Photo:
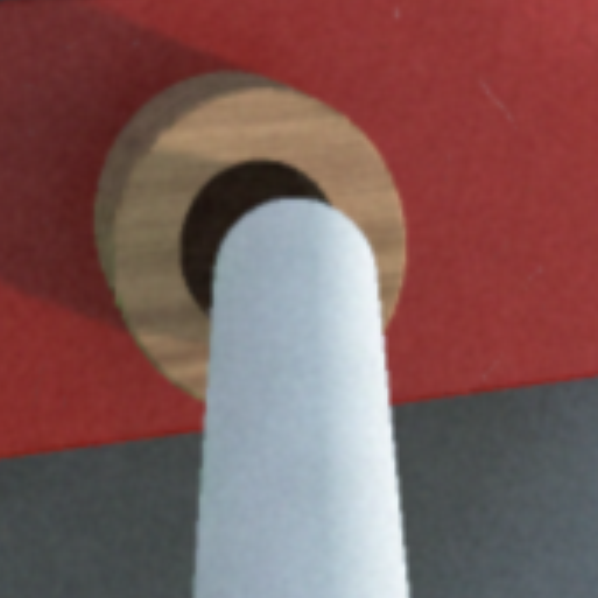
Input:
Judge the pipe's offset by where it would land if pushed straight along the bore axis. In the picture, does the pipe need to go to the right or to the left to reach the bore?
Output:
It needs to go to the left.
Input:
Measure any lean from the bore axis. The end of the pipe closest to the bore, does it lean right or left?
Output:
It leans right.
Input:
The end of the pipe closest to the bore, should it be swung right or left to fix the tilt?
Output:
It should be swung left.
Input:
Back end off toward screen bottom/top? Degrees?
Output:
Toward screen bottom, 17°
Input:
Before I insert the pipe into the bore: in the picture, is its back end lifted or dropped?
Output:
Dropped
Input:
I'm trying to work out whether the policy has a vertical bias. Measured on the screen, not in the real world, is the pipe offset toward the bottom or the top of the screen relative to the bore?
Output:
Bottom
